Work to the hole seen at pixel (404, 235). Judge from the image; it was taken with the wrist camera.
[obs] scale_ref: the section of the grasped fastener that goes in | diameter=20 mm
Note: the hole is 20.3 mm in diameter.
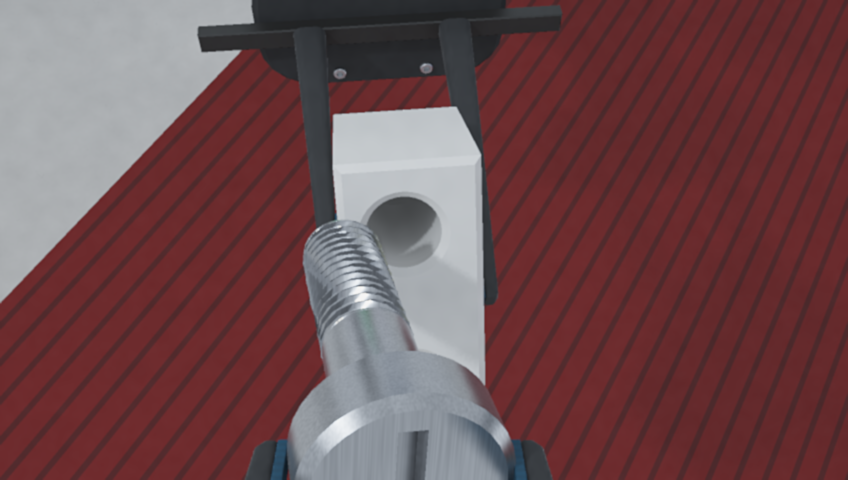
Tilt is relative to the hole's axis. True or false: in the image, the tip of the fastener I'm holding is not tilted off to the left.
False
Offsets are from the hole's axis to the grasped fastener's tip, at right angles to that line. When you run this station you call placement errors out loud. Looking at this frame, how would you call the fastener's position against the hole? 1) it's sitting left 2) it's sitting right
1
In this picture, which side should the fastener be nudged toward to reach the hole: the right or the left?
It should be nudged toward the right.
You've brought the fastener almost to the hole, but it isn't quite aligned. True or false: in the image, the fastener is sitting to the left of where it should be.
True
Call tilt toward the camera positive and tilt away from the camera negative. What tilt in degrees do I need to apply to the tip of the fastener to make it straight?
-5°
